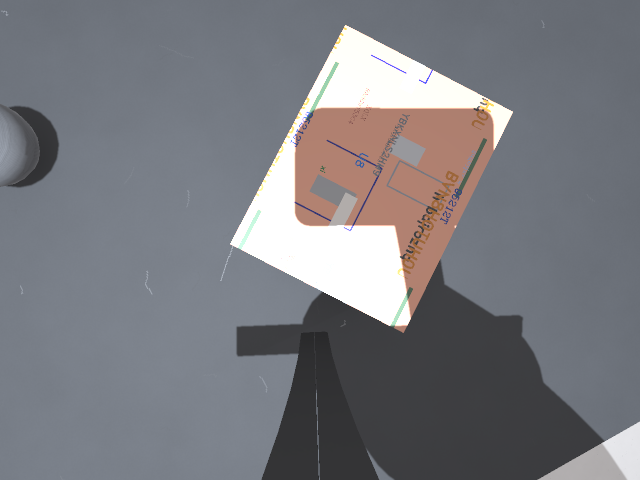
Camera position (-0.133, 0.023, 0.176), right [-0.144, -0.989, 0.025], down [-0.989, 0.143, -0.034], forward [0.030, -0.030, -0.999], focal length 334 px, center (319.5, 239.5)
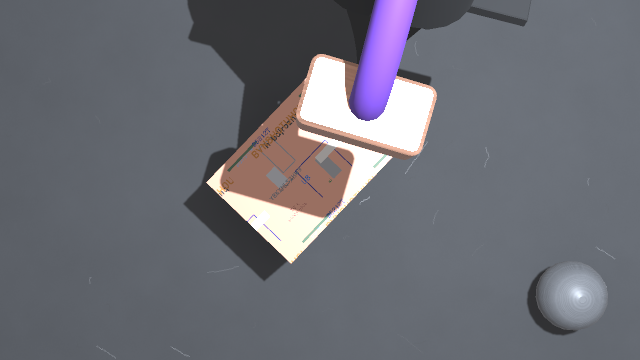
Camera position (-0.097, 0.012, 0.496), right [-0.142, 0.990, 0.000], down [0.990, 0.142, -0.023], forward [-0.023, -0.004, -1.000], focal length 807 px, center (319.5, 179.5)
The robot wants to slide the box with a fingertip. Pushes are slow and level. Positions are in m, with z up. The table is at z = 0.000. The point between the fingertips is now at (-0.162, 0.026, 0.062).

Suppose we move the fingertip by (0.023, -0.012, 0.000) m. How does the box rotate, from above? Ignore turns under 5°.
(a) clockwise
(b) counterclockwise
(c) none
c

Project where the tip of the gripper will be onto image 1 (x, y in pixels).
(340, 267)

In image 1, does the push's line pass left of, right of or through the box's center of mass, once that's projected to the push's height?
Through it

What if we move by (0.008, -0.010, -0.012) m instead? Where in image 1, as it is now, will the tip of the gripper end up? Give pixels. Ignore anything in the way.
(337, 304)

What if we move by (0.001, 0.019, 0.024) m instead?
(245, 367)
